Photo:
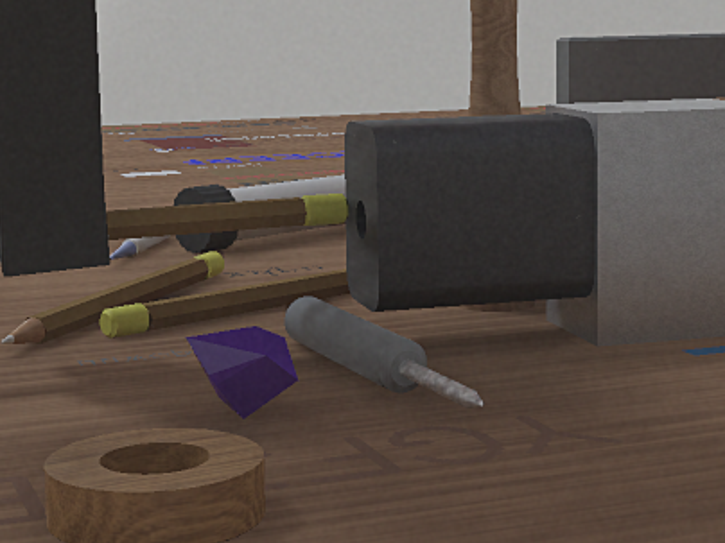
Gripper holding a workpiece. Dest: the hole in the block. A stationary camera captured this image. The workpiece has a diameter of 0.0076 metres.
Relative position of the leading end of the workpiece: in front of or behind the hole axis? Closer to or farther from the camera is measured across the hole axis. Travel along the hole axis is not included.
behind
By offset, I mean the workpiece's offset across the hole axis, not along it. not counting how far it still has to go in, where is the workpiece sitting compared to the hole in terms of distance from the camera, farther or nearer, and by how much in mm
farther, 13.0 mm
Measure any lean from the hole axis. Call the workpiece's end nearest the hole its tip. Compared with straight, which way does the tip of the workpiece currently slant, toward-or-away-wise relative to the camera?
Away from the camera
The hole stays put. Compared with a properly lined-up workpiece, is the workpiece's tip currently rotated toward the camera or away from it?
The tip is rotated 8° away from the camera.
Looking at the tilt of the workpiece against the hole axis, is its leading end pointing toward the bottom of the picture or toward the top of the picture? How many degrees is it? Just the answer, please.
1° up
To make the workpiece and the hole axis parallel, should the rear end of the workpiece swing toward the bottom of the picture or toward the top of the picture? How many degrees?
1° up
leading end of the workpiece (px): (345, 207)
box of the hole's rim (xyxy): [356, 200, 366, 239]
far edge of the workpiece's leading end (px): (340, 208)
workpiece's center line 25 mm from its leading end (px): (250, 214)
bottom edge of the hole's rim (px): (362, 239)
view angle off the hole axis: 75°
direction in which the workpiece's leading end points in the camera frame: [0.92, -0.06, 0.39]
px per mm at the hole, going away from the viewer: 1.1
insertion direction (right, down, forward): [0.96, -0.05, 0.26]
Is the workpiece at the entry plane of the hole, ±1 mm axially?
yes
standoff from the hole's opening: 0.5 mm
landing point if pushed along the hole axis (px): (347, 207)
